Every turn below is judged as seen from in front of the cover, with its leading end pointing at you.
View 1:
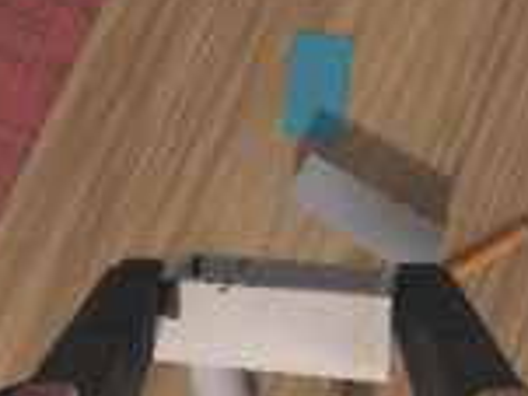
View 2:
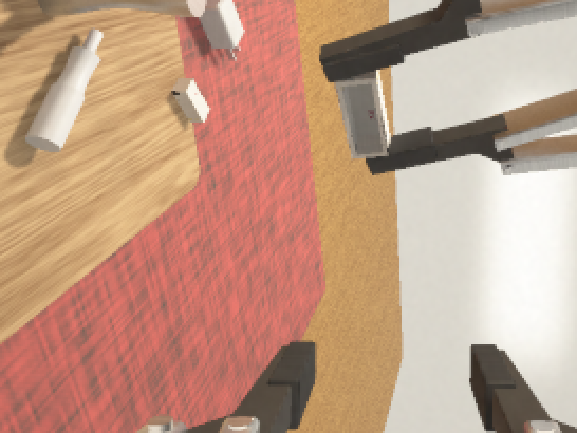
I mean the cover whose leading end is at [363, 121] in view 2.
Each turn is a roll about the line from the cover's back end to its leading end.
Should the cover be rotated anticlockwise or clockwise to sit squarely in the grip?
anticlockwise

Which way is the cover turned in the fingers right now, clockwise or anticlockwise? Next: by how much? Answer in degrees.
10° clockwise
